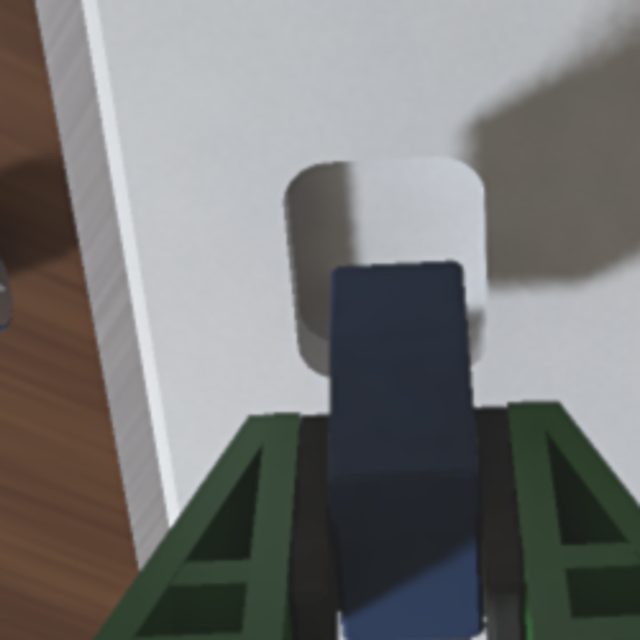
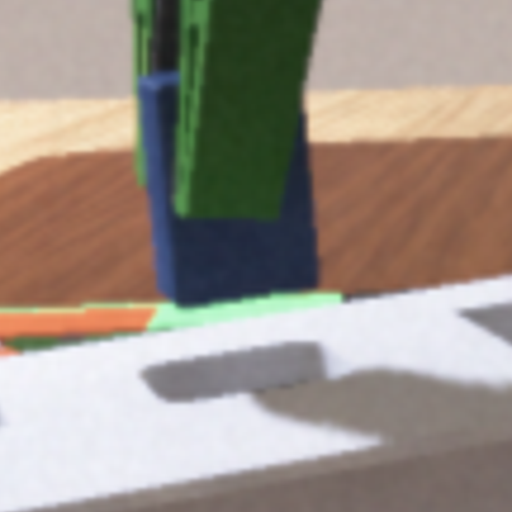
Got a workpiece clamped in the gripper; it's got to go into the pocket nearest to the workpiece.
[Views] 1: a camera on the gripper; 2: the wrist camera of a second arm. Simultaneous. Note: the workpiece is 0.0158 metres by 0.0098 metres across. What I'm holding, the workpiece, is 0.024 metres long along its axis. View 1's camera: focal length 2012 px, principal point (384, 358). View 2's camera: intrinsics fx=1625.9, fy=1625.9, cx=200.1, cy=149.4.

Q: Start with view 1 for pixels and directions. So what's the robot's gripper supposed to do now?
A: It's lined up and straight, so guide it straight in.
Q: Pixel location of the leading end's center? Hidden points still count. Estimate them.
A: (401, 343)
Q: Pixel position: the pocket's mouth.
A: (388, 273)
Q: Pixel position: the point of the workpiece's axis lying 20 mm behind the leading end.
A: (407, 527)
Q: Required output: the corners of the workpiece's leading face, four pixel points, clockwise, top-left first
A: (335, 267), (457, 261), (463, 415), (348, 421)
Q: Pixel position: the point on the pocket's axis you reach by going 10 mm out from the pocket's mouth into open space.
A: (390, 352)
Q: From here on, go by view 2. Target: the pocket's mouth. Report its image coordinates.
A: (243, 370)
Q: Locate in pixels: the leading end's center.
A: (238, 291)
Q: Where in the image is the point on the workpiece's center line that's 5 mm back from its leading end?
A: (234, 245)
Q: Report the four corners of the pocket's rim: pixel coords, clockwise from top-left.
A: (131, 367), (315, 336), (363, 373), (163, 407)
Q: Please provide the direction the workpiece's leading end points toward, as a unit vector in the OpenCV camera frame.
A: [0.09, 0.98, 0.17]
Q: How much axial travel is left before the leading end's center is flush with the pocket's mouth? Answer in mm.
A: 9.0 mm
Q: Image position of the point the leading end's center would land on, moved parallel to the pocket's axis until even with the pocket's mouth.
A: (245, 372)
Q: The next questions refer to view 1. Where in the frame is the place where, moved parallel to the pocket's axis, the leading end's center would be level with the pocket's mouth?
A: (399, 273)
